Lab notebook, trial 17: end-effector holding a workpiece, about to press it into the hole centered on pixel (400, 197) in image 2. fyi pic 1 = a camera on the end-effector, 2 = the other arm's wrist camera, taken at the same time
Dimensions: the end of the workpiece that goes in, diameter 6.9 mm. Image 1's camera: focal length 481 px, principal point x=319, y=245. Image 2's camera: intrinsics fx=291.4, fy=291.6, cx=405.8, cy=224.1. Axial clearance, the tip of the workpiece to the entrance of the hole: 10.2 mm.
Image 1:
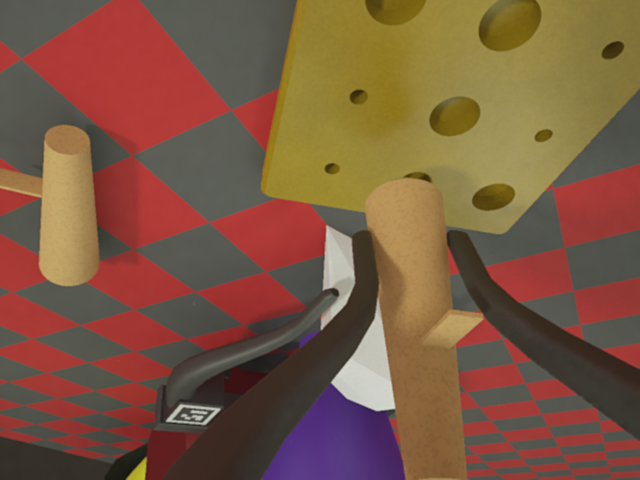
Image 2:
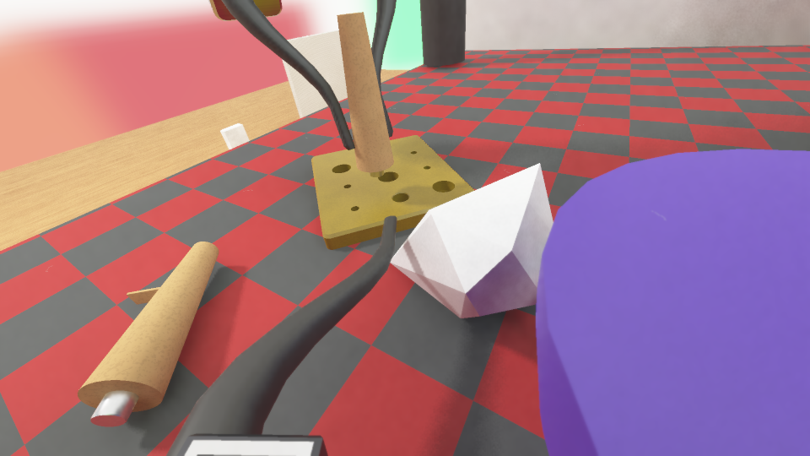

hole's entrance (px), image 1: x=415, y=183
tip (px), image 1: x=401, y=187
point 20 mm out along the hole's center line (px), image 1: x=424, y=248
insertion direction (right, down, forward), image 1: [0.01, -0.81, 0.58]
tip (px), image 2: x=377, y=173
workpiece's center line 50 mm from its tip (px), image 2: x=356, y=50
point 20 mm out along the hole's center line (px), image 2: x=396, y=157
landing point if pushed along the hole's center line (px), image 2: x=380, y=192
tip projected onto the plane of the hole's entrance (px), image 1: x=397, y=155

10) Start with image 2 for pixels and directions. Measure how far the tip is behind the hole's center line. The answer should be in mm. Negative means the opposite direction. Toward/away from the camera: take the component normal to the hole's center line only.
6.5

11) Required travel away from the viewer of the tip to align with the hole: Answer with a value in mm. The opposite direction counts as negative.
-6.5

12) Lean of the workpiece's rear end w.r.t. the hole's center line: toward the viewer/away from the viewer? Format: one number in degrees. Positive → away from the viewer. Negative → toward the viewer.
0

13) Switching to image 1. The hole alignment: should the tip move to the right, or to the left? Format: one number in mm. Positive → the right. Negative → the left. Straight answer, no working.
3.3

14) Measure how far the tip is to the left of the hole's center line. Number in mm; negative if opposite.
3.3
